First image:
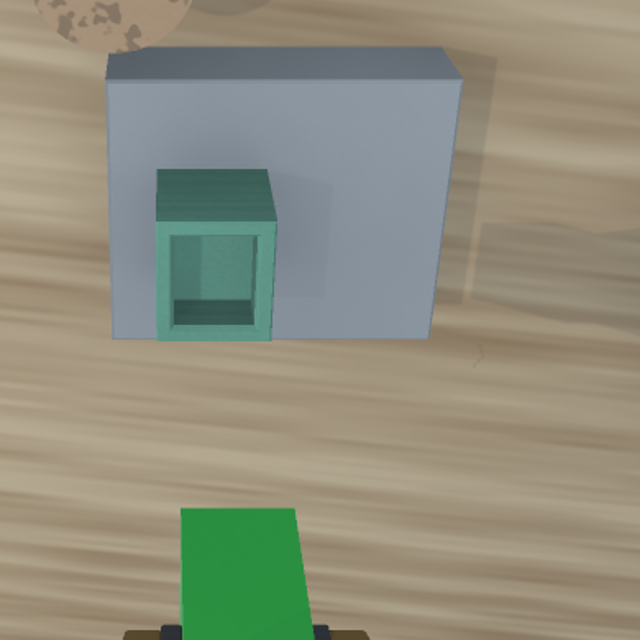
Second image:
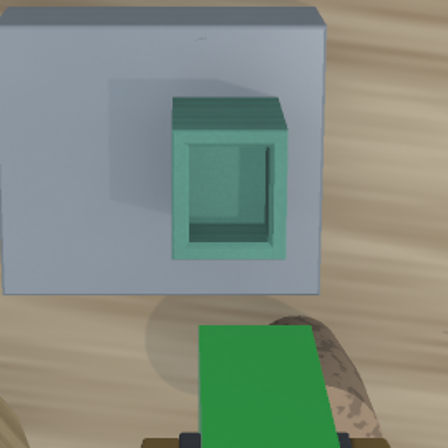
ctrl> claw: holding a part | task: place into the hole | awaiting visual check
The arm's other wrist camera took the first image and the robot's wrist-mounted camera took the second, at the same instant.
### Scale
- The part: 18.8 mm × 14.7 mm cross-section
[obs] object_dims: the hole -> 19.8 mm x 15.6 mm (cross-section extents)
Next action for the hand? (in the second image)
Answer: It's lined up and straight, so slide it straight in.
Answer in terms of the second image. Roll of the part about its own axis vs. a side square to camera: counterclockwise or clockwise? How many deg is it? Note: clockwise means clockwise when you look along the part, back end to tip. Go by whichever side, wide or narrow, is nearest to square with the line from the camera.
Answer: Clockwise, 6.9°
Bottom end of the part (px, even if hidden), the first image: (235, 558)
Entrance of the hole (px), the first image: (215, 284)
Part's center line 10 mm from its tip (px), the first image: (239, 617)
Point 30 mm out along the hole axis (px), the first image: (222, 378)
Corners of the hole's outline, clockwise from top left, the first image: (174, 238), (258, 238), (254, 327), (174, 327)
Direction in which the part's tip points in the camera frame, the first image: [0.00, -0.45, 0.89]
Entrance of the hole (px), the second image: (229, 196)
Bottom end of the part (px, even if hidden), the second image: (253, 388)
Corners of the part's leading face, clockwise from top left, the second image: (204, 327), (304, 327), (301, 446), (203, 446)
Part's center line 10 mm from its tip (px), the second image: (258, 431)
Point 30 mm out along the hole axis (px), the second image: (236, 262)
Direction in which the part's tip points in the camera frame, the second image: [0.00, -0.19, 0.98]
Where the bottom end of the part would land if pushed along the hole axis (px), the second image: (230, 195)
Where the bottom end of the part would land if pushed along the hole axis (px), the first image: (213, 285)
